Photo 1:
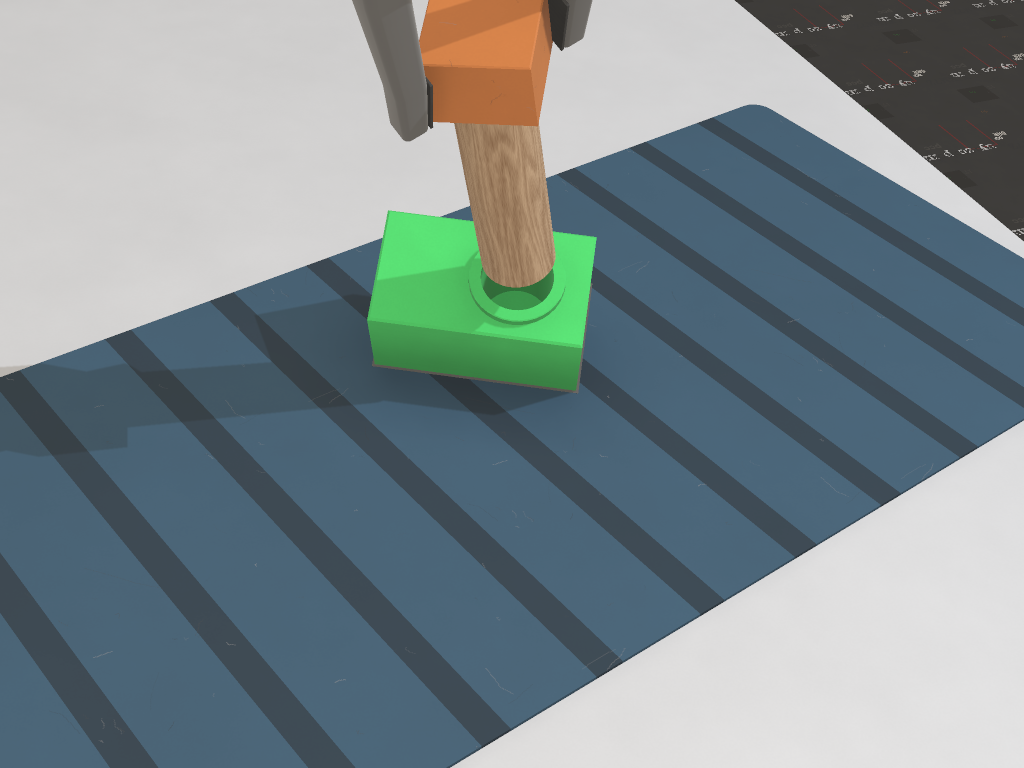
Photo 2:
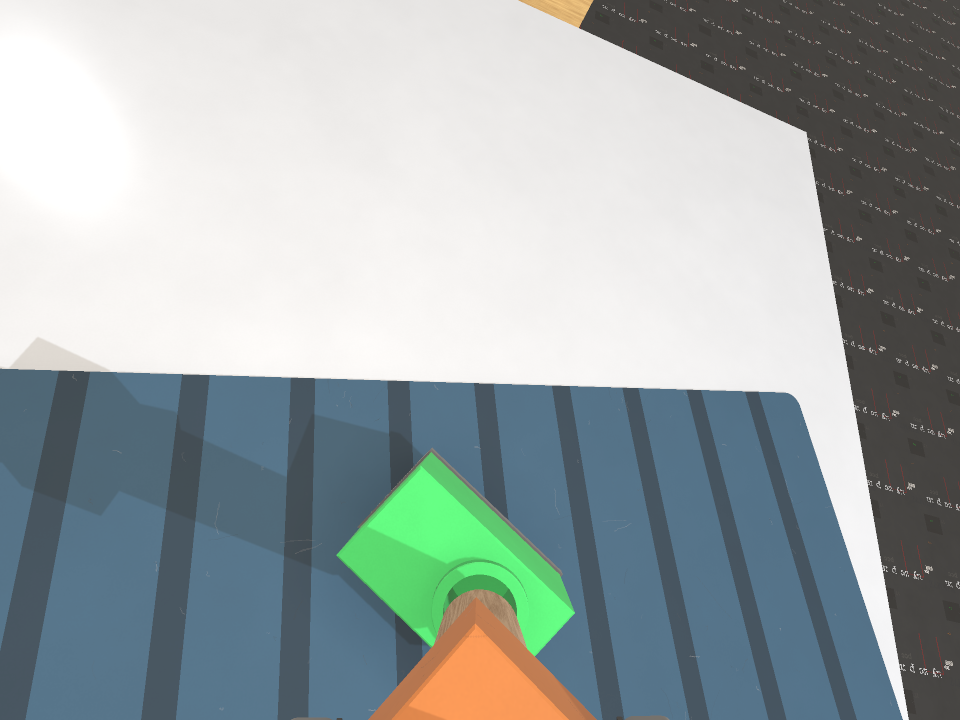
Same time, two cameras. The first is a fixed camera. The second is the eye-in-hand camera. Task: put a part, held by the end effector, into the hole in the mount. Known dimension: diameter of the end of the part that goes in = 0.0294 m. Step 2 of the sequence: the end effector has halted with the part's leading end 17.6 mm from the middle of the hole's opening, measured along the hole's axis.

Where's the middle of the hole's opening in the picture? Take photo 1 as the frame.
(517, 276)
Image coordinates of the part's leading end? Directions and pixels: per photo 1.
(518, 257)
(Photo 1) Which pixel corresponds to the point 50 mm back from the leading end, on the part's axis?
(505, 175)
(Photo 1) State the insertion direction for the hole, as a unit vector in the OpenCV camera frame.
[-0.02, 0.38, 0.93]
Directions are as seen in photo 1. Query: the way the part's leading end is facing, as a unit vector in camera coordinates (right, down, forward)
[0.10, 0.53, 0.84]
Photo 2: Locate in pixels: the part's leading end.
(479, 631)
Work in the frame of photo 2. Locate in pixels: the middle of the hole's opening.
(479, 612)
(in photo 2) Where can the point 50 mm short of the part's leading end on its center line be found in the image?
(479, 671)
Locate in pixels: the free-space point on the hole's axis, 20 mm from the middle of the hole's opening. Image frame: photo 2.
(479, 634)
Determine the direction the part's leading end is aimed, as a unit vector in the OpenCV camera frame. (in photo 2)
[0.00, 0.25, 0.97]
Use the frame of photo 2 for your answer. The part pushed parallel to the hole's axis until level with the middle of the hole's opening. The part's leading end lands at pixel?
(480, 612)
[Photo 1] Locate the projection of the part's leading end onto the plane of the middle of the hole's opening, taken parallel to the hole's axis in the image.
(517, 277)
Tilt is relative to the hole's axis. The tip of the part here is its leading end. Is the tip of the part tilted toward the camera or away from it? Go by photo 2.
away
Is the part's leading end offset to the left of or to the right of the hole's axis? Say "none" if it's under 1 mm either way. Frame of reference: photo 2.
none
